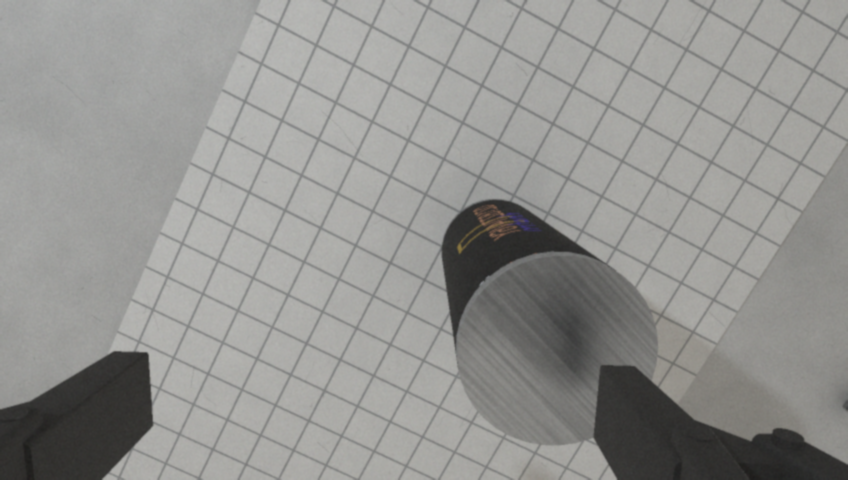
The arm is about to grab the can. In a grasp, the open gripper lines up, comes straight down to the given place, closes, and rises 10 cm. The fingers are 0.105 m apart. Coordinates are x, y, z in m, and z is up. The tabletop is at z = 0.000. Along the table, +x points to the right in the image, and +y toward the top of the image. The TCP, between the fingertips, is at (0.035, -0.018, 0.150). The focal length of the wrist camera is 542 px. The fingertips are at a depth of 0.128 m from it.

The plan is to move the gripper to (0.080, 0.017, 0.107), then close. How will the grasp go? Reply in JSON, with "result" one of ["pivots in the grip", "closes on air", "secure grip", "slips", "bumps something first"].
{"result": "slips"}
